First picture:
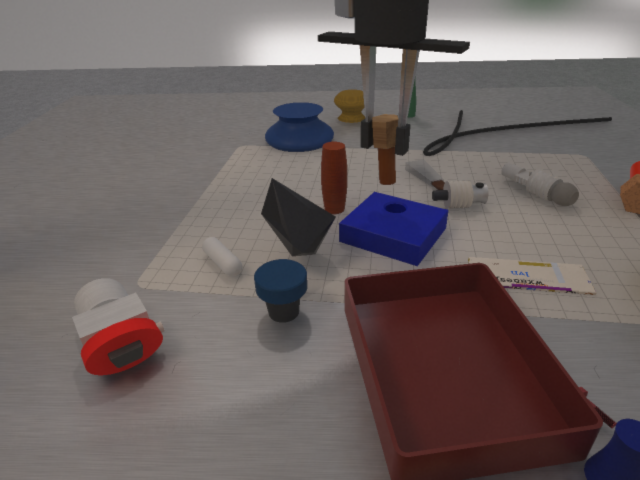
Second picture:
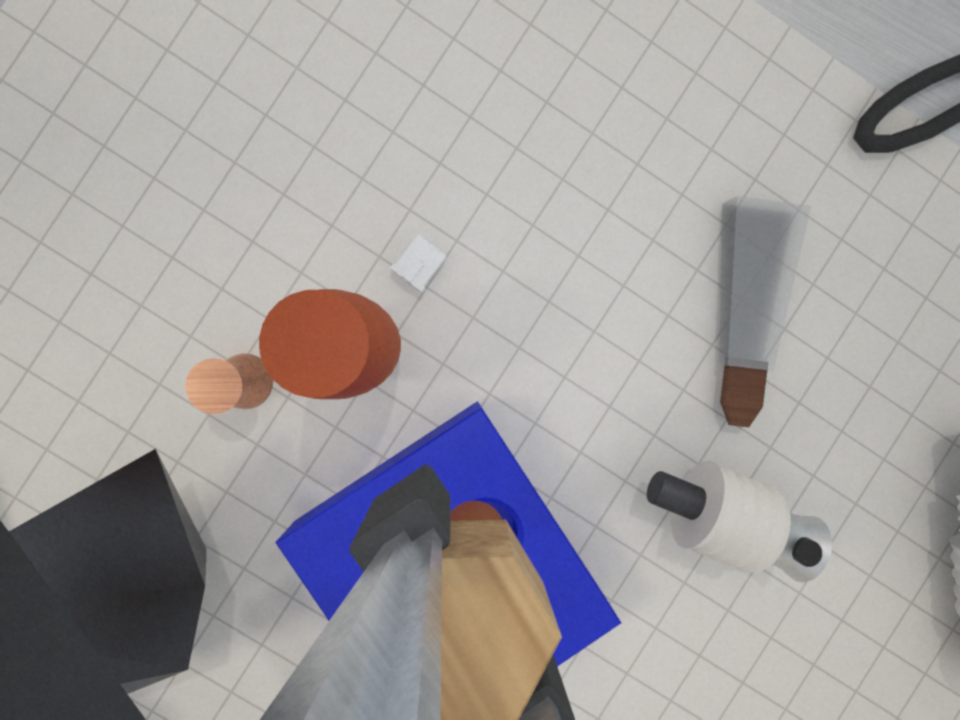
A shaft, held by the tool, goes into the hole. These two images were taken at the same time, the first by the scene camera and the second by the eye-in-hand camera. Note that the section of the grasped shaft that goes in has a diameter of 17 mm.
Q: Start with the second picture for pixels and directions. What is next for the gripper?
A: Swing the shaft's back end 2° right and 5° away from the camera, pivoting on its leading end. Shift the shaft 3 mm right and 11 mm away from the camera. Then guide it straight in.
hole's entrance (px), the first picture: (395, 207)
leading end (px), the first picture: (387, 181)
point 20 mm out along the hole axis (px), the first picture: (396, 189)
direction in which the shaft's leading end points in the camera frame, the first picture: [0.11, 0.86, 0.50]
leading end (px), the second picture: (473, 532)
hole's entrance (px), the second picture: (485, 536)
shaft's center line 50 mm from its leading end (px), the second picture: (471, 601)
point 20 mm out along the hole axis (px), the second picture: (489, 560)
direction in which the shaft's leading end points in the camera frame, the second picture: [0.00, 0.06, 1.00]
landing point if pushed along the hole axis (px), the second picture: (470, 505)
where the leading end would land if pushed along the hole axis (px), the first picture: (386, 203)

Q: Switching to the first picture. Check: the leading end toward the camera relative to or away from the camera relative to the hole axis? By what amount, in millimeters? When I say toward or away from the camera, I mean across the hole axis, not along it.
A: away, 6 mm
